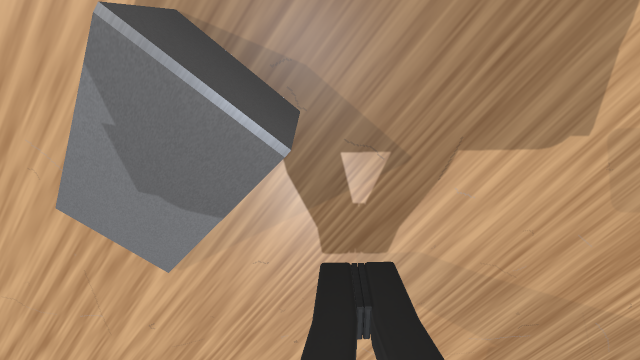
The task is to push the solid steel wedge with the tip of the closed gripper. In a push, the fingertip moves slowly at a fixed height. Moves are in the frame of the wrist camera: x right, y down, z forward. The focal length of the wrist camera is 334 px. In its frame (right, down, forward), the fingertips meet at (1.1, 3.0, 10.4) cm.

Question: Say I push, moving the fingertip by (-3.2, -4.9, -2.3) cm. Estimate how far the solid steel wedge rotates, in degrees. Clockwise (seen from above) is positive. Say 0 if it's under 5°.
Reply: -33

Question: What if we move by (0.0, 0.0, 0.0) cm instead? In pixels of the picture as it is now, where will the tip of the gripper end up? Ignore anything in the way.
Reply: (357, 277)

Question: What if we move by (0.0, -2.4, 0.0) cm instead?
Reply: (356, 198)
